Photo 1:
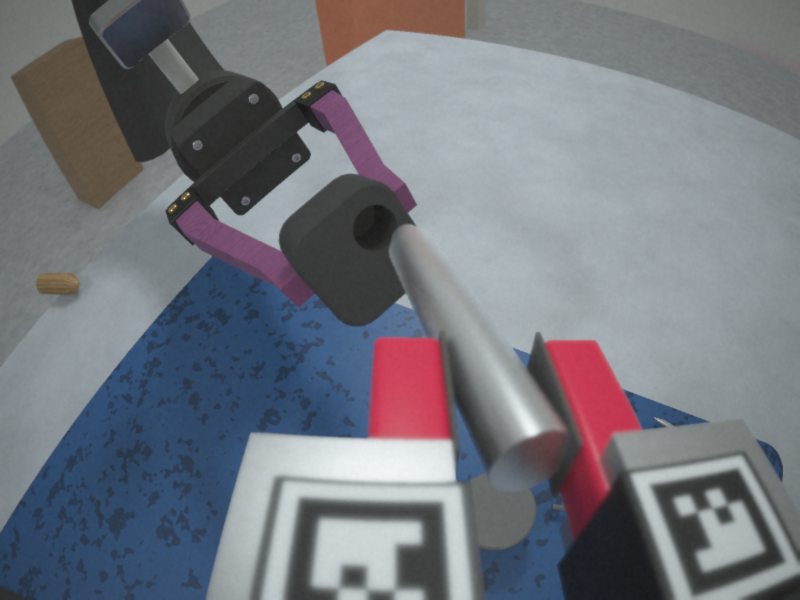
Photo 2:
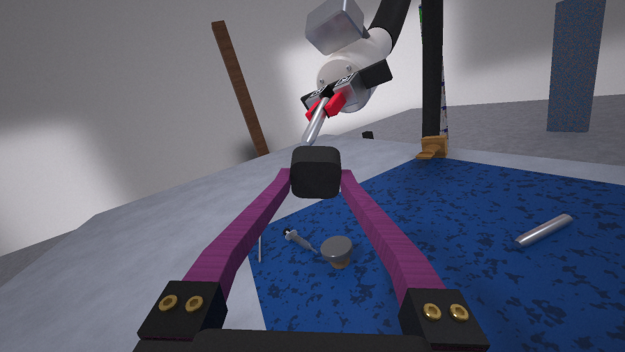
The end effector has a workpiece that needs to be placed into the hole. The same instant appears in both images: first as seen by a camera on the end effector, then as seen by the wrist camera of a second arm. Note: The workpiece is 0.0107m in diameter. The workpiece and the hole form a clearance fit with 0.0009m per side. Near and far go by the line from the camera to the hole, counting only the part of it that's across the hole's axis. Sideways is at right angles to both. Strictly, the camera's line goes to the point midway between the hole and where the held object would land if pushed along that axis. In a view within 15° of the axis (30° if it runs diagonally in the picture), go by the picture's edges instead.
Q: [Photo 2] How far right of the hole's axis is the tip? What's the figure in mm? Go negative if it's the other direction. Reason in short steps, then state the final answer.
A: Tip at (305, 144), hole at (306, 158)
Gap along the axis ≈ 16.3 mm
Pushed straight in, it lands at (304, 158)
Its miss has a component of 2.3 px left
Scale that way ≈ 1.41 px/mm
Offset = 2.3 / 1.41 = 1.6 mm
Answer: -1.6

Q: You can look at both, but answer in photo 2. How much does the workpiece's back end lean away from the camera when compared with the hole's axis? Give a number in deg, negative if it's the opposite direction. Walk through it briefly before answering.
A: Tip at (305, 144)
50 mm back along its center line: (322, 111)
If it were straight, that would be at (308, 112)
The difference has a component of 2.7 px towards the camera
At about 1.0 px/mm, that's 2.7 / 1.0 = 2.7 mm
Its back end leans asin(2.7 / 50) = 3° that way, so its tip points away from the camera
Answer: -3

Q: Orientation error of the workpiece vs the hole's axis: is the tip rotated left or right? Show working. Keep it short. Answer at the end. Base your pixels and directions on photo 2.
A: Tip at (305, 144)
50 mm back along its center line: (322, 111)
If it were straight, that would be at (308, 112)
The difference has a component of 13.7 px right
At about 1.1 px/mm, that's 13.7 / 1.1 = 12.5 mm
Its back end leans asin(12.5 / 50) = 14° that way, so its tip points left
Answer: Left
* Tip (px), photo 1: (406, 238)
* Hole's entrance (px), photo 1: (375, 228)
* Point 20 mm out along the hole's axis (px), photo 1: (408, 248)
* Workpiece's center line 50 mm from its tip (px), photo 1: (484, 374)
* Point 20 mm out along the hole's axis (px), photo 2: (307, 142)
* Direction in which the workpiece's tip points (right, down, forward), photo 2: [-0.28, 0.70, -0.66]
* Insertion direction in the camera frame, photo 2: [-0.03, 0.70, -0.71]
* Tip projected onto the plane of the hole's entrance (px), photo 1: (379, 223)

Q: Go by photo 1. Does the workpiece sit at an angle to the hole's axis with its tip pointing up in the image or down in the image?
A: Up

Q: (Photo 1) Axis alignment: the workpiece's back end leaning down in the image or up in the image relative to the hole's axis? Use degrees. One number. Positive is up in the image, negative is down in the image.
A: -13
